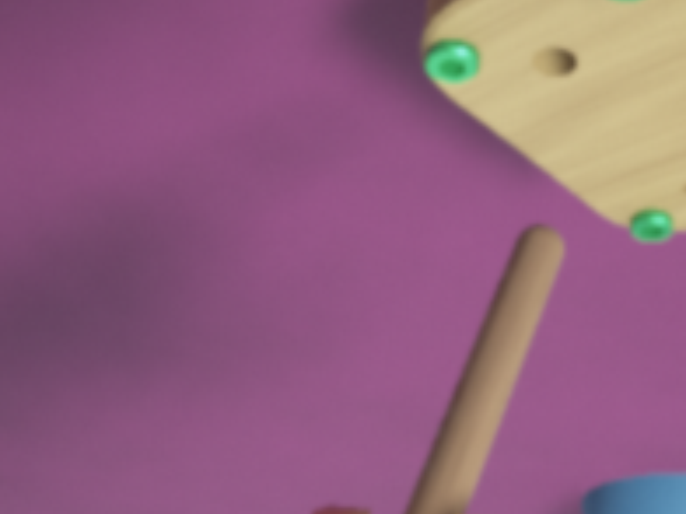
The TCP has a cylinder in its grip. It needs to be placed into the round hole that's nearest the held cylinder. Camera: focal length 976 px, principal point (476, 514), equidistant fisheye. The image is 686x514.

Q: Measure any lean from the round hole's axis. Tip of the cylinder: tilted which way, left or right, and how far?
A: 15° to the right

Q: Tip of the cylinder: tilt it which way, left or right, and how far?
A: 15° to the left

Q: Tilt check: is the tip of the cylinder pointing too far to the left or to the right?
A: right

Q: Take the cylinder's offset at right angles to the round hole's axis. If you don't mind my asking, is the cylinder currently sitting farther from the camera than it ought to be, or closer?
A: farther

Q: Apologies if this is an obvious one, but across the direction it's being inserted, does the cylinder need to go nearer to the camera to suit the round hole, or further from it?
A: nearer

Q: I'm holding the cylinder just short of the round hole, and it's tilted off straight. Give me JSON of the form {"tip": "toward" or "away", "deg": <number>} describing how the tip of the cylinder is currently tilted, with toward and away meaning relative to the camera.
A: {"tip": "away", "deg": 7}

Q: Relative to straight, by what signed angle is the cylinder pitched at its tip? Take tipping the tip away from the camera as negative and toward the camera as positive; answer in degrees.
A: -7°
